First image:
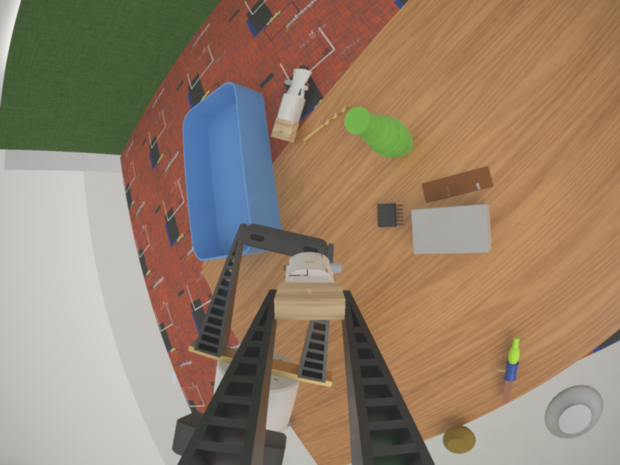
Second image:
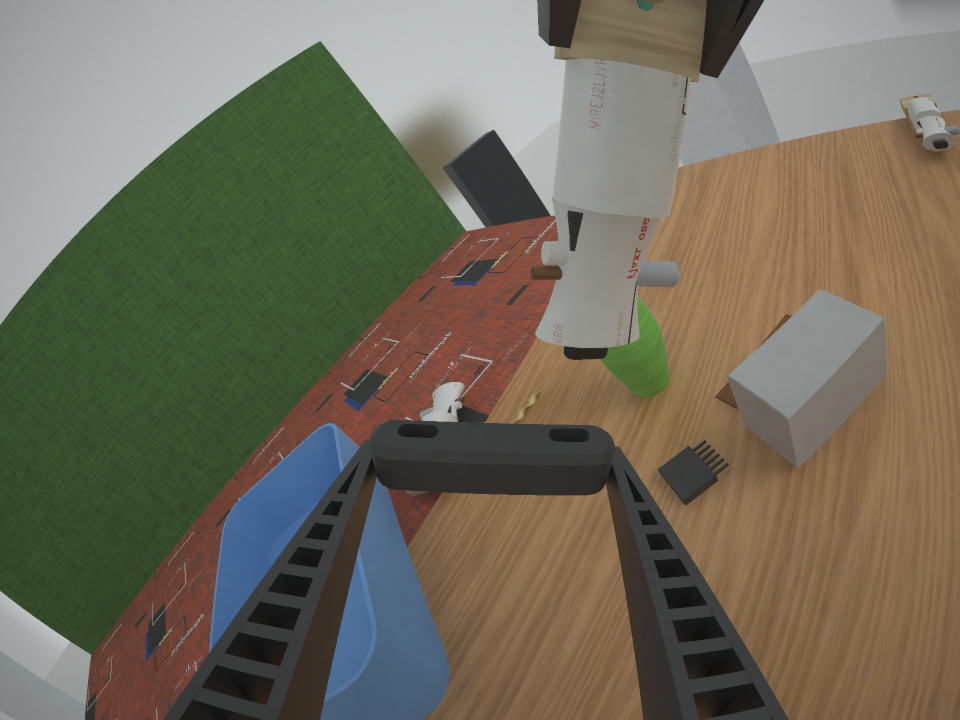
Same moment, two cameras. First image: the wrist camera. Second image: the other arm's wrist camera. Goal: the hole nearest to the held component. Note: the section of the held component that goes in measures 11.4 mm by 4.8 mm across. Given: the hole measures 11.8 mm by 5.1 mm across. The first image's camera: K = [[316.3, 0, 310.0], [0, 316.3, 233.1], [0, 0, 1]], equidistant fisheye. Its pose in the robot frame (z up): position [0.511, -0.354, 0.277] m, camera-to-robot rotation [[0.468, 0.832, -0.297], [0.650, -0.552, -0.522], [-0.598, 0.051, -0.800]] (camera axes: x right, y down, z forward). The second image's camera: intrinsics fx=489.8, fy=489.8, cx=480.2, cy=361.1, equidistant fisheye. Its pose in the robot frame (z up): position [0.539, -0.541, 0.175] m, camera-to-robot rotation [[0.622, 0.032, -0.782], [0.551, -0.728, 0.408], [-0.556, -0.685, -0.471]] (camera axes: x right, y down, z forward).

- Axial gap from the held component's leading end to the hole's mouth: 27.1 mm
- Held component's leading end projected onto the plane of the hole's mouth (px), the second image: (571, 431)
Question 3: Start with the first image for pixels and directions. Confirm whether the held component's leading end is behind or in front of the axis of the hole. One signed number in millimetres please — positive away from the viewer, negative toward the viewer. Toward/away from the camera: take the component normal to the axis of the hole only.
-1.5
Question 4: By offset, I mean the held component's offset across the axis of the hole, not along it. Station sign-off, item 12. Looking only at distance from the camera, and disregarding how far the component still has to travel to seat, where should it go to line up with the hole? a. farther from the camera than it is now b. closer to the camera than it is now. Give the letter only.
a
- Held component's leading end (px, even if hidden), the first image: (309, 260)
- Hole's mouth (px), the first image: (310, 250)
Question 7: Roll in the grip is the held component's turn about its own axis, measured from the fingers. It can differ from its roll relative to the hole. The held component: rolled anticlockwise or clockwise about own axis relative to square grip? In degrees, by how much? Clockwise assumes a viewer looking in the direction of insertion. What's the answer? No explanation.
Anticlockwise, 1°
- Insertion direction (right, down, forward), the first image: [0.07, -0.25, 0.97]
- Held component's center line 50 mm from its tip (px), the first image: (309, 281)
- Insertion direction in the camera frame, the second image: [0.00, 0.79, 0.62]
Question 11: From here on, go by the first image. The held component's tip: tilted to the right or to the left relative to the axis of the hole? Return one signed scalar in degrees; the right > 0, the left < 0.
-3
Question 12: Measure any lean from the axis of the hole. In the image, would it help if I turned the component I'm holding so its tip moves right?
Yes
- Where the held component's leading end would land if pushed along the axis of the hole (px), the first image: (311, 248)
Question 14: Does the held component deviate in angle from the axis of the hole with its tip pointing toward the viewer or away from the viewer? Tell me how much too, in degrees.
Away, 7°
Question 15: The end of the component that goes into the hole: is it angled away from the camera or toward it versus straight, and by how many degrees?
Away from the camera, 7°
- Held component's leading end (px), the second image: (585, 354)
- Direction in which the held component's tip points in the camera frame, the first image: [-0.01, -0.14, 0.99]
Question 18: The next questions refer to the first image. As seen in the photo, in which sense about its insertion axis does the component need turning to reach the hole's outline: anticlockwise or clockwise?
clockwise
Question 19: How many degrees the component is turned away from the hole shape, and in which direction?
12° counterclockwise
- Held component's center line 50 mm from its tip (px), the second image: (618, 148)
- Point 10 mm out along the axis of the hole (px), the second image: (574, 409)
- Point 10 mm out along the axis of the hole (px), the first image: (309, 254)
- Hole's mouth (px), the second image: (569, 435)
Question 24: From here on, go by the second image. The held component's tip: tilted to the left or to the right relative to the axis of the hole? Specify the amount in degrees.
Left, 1°
